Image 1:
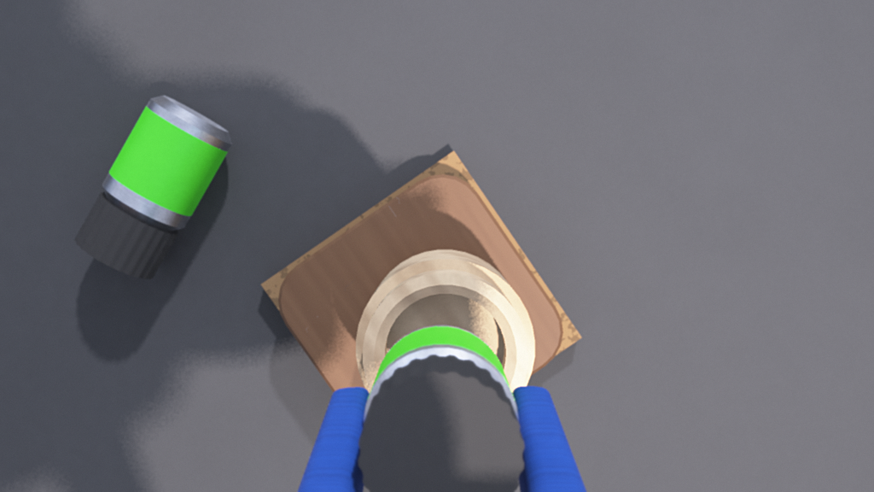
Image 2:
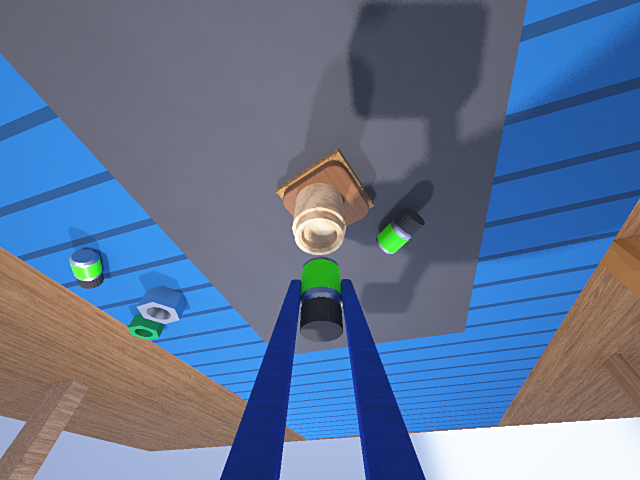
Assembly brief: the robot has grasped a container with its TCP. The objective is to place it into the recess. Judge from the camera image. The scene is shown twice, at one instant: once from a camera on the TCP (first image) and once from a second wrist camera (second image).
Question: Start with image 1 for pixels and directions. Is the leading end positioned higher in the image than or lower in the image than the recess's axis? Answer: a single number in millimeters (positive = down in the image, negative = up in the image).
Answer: 1
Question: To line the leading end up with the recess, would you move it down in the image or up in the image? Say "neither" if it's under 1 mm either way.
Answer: neither
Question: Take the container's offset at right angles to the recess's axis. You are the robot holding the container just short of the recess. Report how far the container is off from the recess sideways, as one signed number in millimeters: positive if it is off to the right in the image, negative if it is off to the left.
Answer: -1 mm
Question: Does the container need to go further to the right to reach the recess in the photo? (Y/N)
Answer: Y
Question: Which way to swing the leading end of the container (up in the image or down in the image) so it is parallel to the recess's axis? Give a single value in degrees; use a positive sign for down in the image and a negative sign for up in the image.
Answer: -1
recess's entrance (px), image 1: (445,355)
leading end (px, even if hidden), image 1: (440,387)
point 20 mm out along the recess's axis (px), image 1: (446,377)
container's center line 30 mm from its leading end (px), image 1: (441,435)
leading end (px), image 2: (320,266)
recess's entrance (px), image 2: (319,237)
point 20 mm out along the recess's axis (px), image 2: (319,261)
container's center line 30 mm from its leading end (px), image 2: (321,315)
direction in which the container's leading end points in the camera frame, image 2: [0.00, -0.68, 0.73]
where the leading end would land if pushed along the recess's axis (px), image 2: (320,237)
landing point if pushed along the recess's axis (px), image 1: (440,359)
